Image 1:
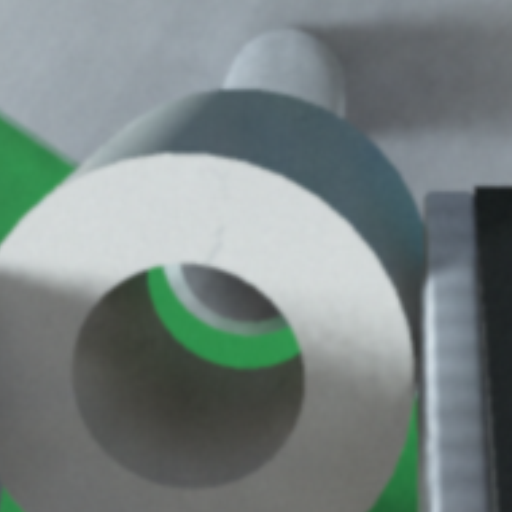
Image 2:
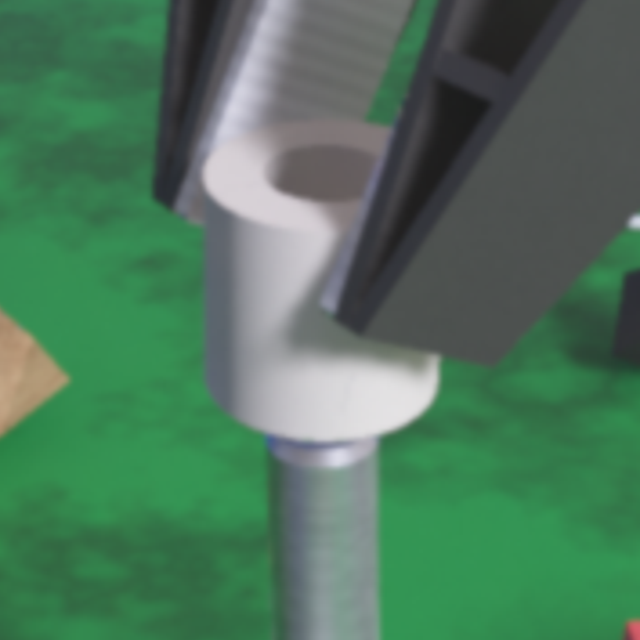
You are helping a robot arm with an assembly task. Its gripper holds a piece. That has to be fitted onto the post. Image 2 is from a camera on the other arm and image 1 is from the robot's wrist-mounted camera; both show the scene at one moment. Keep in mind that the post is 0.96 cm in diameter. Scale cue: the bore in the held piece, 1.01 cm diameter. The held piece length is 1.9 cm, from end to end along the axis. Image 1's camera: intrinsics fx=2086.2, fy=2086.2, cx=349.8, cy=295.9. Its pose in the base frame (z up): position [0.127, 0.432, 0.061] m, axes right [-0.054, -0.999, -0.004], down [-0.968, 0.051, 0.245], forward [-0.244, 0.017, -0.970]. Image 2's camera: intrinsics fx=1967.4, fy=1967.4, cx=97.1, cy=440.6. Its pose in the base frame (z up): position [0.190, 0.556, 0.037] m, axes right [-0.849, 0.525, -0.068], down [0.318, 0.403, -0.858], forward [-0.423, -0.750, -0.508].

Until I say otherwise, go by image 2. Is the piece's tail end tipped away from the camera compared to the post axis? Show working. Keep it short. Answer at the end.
If it were straight, the piece would be seen about 61° from end-on
It's seen about 57° from end-on
Its tail end leans 61 - 57 = 4° towards the camera, so its leading end points away from the camera
Answer: no
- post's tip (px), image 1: (248, 254)
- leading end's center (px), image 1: (244, 274)
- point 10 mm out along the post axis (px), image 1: (238, 299)
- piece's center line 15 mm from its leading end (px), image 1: (202, 351)
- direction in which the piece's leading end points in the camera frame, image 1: [0.08, -0.24, 0.97]
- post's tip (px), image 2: (321, 427)
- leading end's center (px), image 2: (320, 378)
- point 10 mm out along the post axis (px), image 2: (320, 324)
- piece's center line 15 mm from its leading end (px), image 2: (325, 220)
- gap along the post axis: 4.9 mm
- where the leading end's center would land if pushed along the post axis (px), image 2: (320, 428)
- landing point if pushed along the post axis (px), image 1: (249, 252)
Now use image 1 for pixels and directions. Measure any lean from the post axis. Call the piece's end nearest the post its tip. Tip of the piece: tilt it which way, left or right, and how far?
4° to the left
